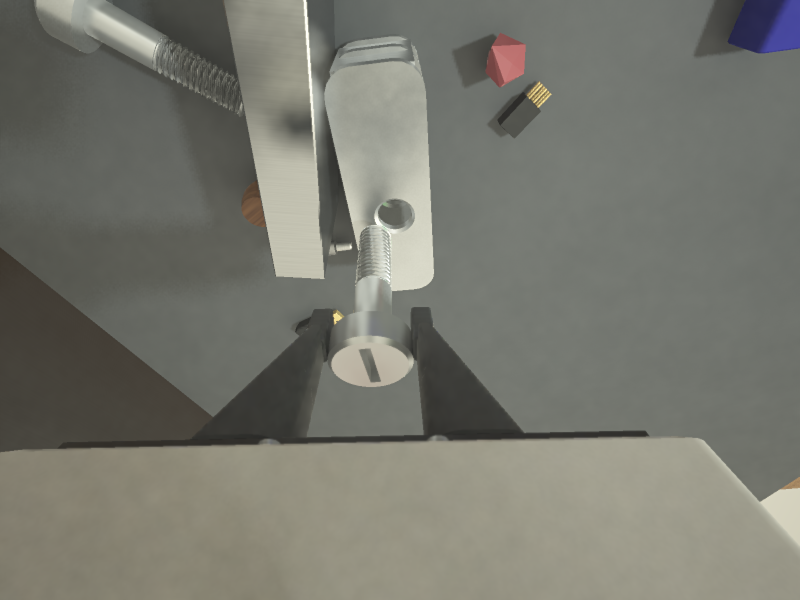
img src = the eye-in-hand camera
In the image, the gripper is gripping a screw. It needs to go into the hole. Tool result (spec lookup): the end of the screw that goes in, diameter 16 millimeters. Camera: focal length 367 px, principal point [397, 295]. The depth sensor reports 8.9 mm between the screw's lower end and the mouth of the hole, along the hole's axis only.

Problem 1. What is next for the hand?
Shift the screw 0.95 cm to the right and 0.64 cm toward the viewer. Then guide it straight in.
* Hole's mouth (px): [394, 216]
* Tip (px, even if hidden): [375, 237]
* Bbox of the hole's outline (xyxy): [377, 201, 412, 231]
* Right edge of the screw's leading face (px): [390, 237]
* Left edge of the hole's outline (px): [377, 216]
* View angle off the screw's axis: 36°
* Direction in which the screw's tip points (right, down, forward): [-0.02, -0.71, 0.70]
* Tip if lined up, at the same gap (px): [395, 226]
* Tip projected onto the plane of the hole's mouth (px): [375, 227]
